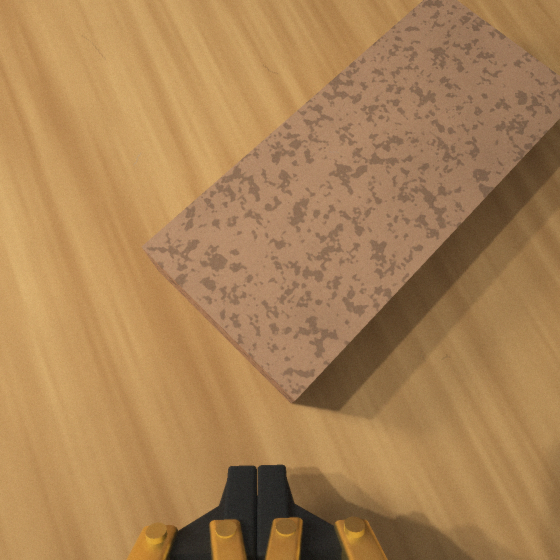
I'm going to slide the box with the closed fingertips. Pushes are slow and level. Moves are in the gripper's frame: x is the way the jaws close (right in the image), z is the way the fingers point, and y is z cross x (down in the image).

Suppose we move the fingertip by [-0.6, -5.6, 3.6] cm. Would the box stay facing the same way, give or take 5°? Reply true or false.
false
